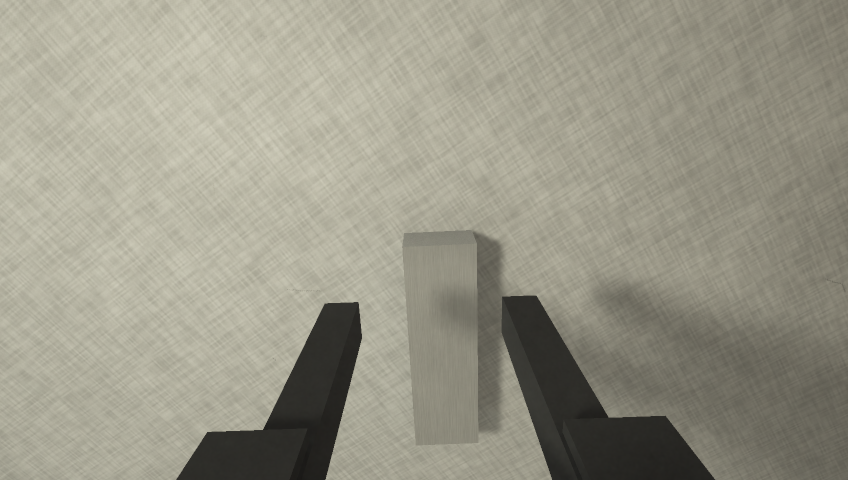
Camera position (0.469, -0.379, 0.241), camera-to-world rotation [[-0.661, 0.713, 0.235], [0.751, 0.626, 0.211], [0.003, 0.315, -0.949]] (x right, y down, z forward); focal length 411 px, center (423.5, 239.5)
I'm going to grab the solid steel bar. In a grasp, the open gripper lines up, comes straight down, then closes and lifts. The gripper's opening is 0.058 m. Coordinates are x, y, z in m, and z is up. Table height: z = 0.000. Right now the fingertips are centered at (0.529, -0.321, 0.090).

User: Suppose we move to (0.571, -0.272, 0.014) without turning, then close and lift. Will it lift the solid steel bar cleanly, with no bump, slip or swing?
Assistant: Yes
